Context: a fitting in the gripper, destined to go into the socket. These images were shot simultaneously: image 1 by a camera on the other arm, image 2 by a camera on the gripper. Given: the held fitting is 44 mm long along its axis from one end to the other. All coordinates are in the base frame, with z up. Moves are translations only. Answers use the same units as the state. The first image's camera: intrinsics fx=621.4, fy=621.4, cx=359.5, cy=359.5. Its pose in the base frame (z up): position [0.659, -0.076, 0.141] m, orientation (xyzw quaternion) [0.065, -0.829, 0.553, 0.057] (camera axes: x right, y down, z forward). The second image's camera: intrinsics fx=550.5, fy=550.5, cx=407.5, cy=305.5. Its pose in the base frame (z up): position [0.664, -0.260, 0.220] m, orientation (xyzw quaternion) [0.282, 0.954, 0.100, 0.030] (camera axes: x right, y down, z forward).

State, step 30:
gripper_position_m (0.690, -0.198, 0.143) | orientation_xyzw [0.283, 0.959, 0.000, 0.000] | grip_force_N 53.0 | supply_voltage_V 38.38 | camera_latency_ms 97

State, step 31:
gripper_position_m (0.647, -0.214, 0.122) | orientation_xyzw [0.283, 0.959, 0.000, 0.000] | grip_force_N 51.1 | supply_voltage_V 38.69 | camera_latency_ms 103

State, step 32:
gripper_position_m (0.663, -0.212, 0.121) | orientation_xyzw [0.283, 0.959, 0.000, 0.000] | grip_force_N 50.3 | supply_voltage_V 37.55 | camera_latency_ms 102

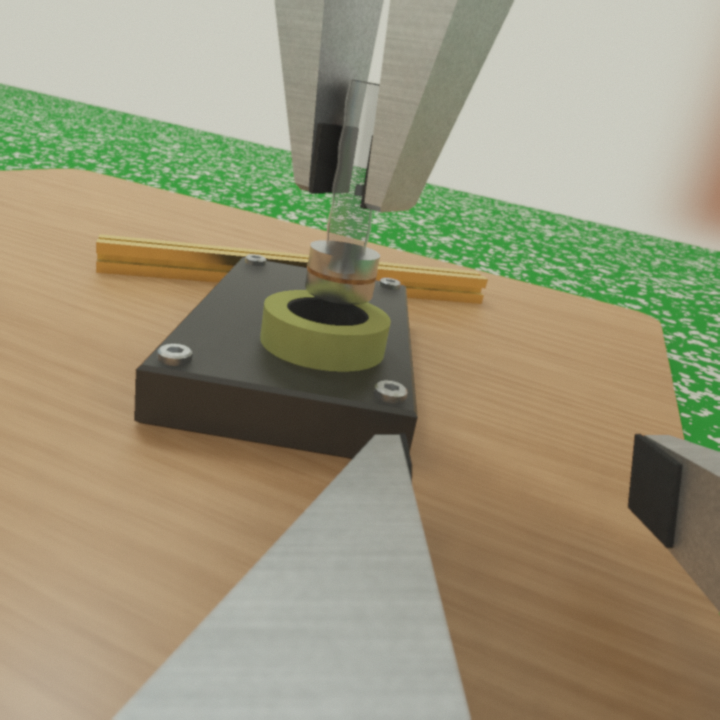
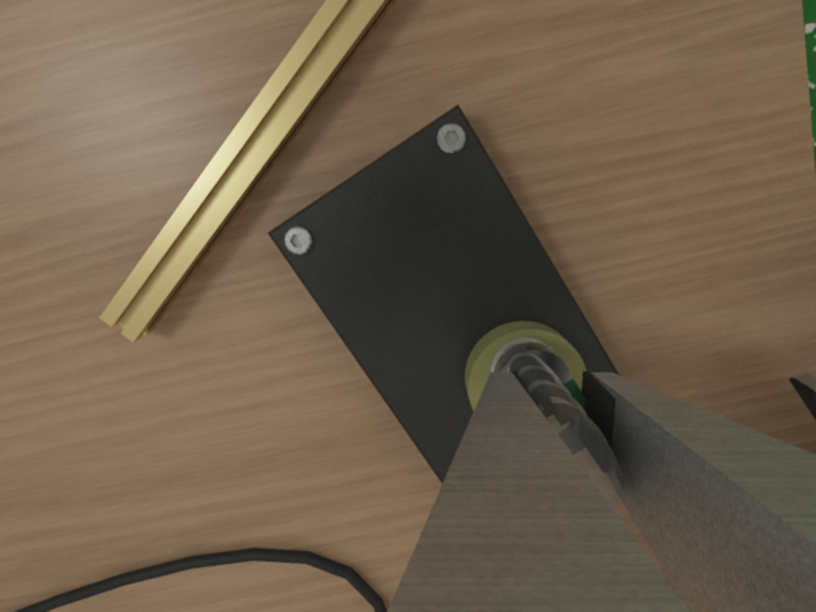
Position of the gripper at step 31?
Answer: (0.647, -0.214, 0.122)

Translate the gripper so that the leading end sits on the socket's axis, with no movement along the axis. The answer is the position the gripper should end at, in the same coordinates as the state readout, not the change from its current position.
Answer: (0.664, -0.207, 0.121)
